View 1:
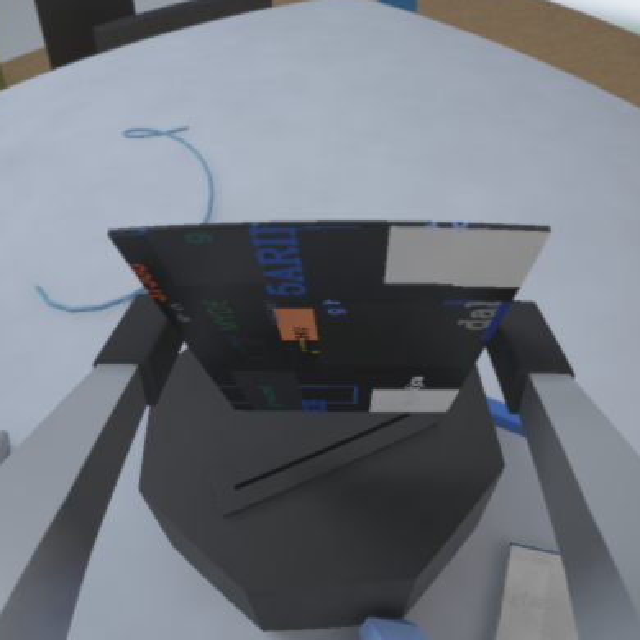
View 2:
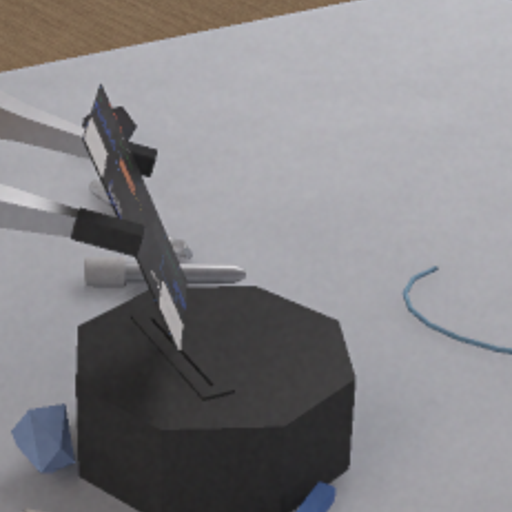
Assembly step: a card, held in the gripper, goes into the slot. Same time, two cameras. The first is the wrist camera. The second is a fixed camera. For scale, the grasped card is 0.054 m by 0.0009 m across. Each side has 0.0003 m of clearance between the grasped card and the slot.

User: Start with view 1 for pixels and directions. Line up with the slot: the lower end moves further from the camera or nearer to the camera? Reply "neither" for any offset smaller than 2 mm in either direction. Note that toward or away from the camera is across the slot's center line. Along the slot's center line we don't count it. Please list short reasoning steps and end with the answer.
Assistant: View 1: lower end at (340, 410), slot at (325, 450)
View 2: lower end at (182, 315), slot at (180, 350)
Let g be the gap along the axis, d the offset away from view 1's camera, and s the offset to the right in view 1
s ≈ 4.0 mm
In view 1 it looks 10.0 mm out along the axis: 0.53 g + 0.84 d - 0.02 s = 10.0
In view 2 it looks 12.9 mm out along the axis: 0.86 g - 0.01 d - 0.52 s = 12.9
Solving: g = 17.4 mm, d = 1.0 mm
Answer: neither

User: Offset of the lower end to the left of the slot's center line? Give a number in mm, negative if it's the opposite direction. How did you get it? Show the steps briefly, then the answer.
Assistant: Lower end at (340, 410), slot at (325, 450)
Gap along the axis ≈ 17.5 mm
Pushed straight in, it lands at (340, 447)
Its miss has a component of 14.5 px to the right
Scale that way ≈ 3.6 px/mm
Offset = 14.5 / 3.6 = 4.0 mm
Answer: -4.0

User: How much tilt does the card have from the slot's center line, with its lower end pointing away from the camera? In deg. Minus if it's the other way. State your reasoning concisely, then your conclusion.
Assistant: If it were straight, the card would be seen about 36° from end-on
It's seen about 15° from end-on
Its rear end leans 36 - 15 = 21° nearer to the camera, so its lower end points further from the camera
Answer: 21

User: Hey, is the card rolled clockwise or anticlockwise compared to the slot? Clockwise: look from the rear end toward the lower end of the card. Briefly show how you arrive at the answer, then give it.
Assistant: Across its lower end, its midline runs from (240, 409) to (440, 410)
Matched to the slot, that would run from (250, 455) to (427, 365)
So it's rolled about 28° clockwise
Answer: Clockwise

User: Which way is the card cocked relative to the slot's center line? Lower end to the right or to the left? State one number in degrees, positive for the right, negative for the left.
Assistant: 2

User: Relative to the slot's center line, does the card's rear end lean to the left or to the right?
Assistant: Left
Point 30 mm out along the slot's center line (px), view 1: (323, 382)
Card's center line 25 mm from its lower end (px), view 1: (338, 380)
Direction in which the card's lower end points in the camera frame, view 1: [0.05, 0.31, 0.95]
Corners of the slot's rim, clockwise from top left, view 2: (150, 319), (153, 318), (213, 384), (209, 385)
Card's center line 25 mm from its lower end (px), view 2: (157, 258)
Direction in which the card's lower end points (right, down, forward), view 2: [0.35, 0.84, 0.41]
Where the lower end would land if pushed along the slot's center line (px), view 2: (182, 356)

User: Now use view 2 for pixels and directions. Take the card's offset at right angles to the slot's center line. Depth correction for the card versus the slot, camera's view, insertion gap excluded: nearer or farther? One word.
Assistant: farther

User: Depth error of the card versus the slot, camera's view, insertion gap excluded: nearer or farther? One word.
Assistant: nearer
